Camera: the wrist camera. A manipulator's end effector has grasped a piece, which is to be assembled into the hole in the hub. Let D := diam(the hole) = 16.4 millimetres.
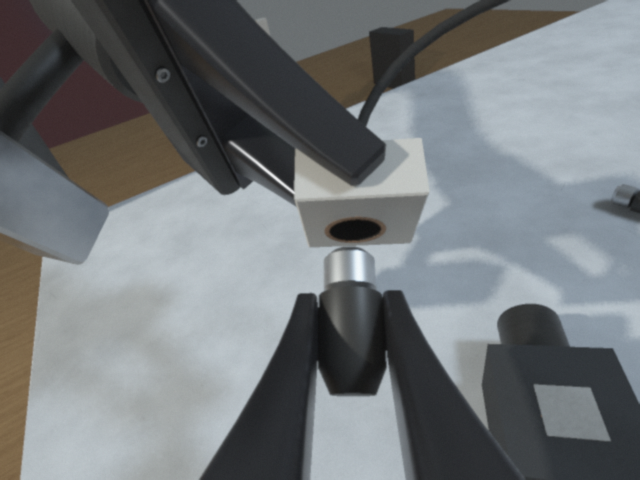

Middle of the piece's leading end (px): [348, 253]
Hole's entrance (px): [355, 230]
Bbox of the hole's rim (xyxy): [329, 219, 381, 241]
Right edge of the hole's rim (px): [381, 229]
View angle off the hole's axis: 65°
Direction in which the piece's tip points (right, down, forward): [0.01, -0.90, 0.44]
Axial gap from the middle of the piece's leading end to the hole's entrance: 6.6 mm
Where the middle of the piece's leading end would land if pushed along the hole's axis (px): [347, 234]
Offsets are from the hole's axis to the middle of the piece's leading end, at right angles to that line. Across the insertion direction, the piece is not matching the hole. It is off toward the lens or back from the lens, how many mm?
Back from the lens, 2.7 mm.
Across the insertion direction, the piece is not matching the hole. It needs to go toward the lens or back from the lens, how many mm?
Toward the lens, 2.7 mm.
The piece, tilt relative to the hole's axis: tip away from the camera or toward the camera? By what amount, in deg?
Away, 2°
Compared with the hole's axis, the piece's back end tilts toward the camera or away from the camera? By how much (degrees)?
Toward, 2°
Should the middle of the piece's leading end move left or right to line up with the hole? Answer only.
Right
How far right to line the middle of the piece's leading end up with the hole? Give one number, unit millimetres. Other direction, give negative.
+2.3
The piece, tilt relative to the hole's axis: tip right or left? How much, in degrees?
Right, 1°
